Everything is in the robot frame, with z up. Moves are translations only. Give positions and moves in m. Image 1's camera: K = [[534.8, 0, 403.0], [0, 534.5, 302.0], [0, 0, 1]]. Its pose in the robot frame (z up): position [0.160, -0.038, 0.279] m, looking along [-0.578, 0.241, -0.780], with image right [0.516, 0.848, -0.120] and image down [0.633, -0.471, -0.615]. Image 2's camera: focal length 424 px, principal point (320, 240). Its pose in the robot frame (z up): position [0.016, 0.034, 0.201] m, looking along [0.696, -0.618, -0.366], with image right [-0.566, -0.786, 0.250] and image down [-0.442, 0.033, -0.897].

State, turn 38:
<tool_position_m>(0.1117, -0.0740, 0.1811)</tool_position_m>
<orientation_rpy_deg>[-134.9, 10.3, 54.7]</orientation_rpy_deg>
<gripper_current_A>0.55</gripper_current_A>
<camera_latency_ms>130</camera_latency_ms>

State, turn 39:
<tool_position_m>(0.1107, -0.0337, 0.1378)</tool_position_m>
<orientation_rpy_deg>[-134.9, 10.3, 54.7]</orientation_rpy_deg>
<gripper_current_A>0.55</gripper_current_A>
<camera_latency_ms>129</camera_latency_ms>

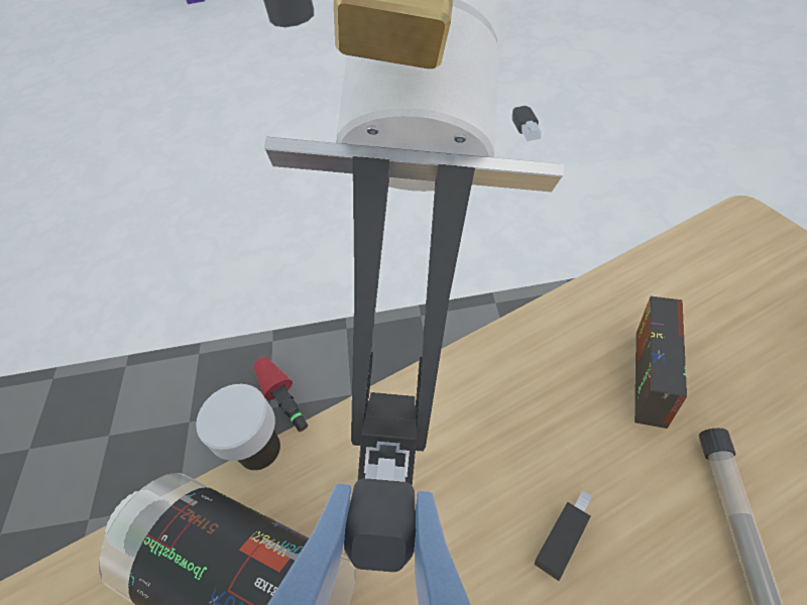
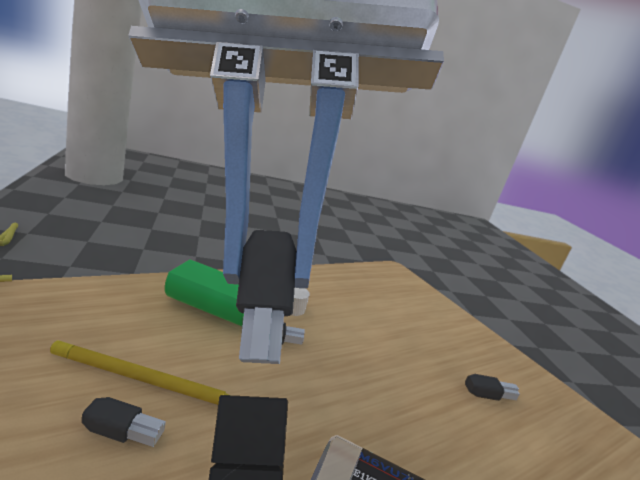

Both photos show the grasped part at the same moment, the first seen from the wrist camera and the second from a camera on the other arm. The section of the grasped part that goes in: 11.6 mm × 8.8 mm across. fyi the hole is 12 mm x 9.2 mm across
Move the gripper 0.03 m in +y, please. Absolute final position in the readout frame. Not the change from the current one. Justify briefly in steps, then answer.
Now at (0.1107, -0.0337, 0.1378)
Move by (0.0000, 0.0300, 0.0000)
x: 0.1107 + 0.0000 = 0.1107
y: -0.0337 + 0.0300 = -0.0037
z: 0.1378 + 0.0000 = 0.1378
Answer: (0.1107, -0.0037, 0.1378)

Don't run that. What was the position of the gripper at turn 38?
(0.1117, -0.0740, 0.1811)

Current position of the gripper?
(0.1107, -0.0337, 0.1378)

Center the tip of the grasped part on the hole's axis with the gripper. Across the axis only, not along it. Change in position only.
(0.0000, 0.0000, 0.0000)
